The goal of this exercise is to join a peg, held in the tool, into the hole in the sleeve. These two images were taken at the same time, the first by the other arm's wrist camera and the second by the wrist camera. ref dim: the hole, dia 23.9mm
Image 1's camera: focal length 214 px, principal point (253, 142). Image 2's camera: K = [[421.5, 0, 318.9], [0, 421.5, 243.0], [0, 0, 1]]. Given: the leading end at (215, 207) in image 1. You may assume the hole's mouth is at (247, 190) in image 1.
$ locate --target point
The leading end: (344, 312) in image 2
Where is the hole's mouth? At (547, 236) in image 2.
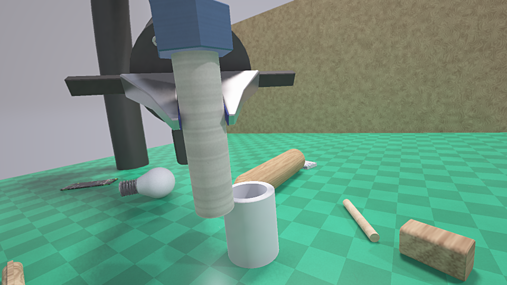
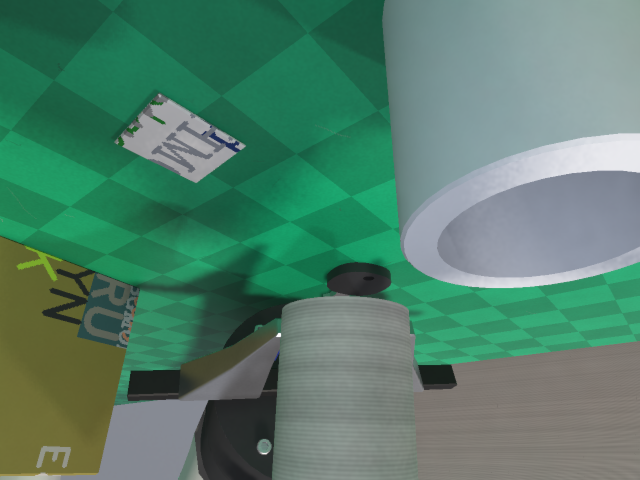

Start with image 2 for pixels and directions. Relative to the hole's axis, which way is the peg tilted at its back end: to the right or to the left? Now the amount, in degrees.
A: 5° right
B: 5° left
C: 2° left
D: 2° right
C
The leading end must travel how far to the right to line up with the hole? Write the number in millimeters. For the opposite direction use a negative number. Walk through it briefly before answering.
Leading end at (344, 312), hole at (547, 236)
Gap along the axis ≈ 2.8 mm
Pushed straight in, it lands at (344, 295)
Its miss has a component of 203.0 px to the left
Scale that way ≈ 7.77 px/mm
Offset = 203.0 / 7.77 = 26.1 mm
Answer: 26.1
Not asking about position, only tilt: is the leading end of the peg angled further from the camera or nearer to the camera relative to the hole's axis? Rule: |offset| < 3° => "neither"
Nearer
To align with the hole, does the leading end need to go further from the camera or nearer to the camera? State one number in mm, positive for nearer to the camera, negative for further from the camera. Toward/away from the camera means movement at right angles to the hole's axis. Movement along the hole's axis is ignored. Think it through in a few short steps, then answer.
Image 2: leading end at (344, 312), hole at (547, 236)
Image 1: leading end at (215, 207), hole at (247, 190)
Let g be the gap along the axis, d the offset away from image 2's camera, and s the offset to the right in image 2
s ≈ -26.1 mm
In image 2 it looks 4.9 mm out along the axis: 0.9 g + 0.41 d + 0.12 s = 4.9
In image 1 it looks -6.3 mm out along the axis: 0.93 g - 0.33 d + 0.18 s = -6.3
Solving: g = 2.9 mm, d = 13.1 mm
Answer: 13.1
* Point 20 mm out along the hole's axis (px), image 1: (244, 158)
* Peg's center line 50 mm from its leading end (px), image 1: (201, 104)
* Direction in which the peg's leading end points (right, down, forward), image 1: [0.07, 0.97, 0.25]
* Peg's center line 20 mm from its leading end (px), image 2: (344, 461)
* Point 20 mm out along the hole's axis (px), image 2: (599, 431)
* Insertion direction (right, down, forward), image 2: [0.02, -0.89, 0.46]
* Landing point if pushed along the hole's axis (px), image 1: (215, 212)
